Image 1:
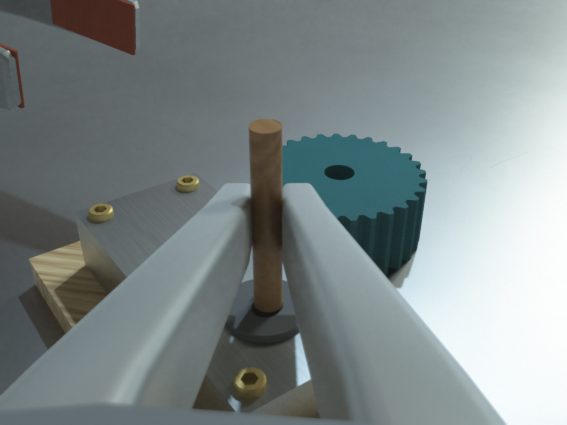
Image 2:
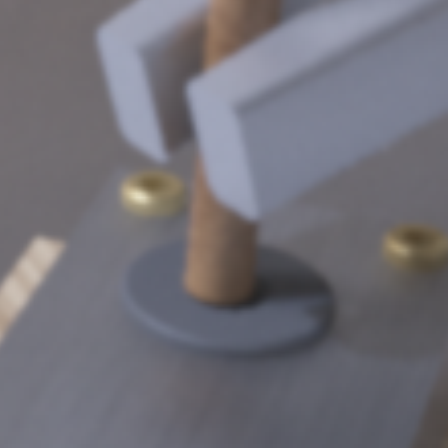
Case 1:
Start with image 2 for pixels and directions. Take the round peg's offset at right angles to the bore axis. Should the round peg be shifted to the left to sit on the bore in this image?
No

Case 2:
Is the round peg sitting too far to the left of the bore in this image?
Yes
